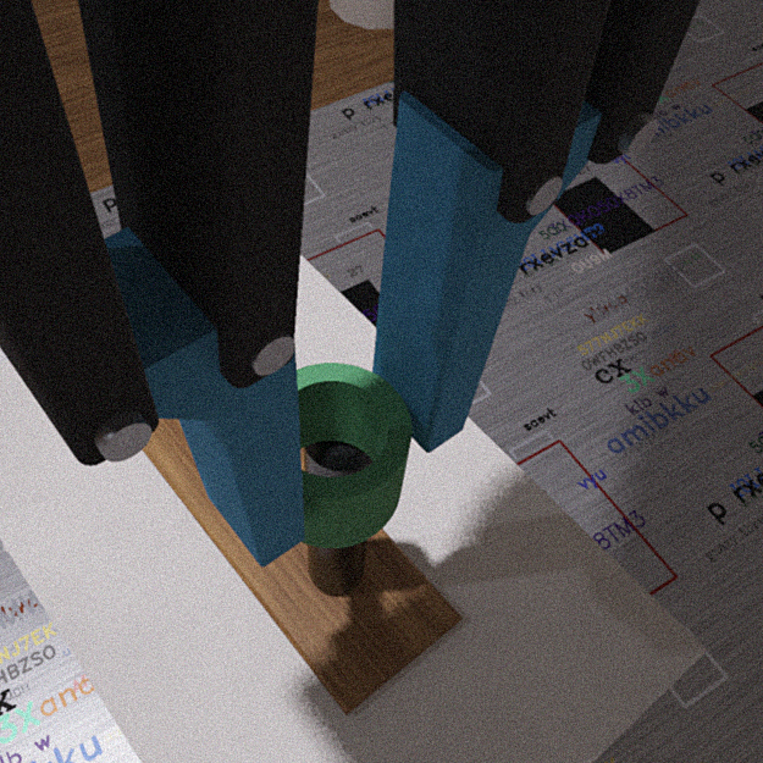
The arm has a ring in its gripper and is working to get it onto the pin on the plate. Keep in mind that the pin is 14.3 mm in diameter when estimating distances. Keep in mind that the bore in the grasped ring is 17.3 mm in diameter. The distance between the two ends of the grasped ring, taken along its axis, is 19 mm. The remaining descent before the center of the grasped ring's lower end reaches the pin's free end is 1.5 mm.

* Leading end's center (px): (330, 483)
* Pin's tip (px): (342, 431)
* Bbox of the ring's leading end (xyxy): [260, 423, 401, 548]
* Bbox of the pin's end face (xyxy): [313, 408, 370, 456]
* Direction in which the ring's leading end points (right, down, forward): [-0.02, 0.51, 0.86]
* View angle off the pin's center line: 31 degrees
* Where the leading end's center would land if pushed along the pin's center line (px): (330, 487)
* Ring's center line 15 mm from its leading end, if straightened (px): (331, 439)
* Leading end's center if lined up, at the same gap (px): (342, 427)
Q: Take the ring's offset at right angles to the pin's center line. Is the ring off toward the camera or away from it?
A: toward
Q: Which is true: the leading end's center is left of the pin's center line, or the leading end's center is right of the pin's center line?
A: Left
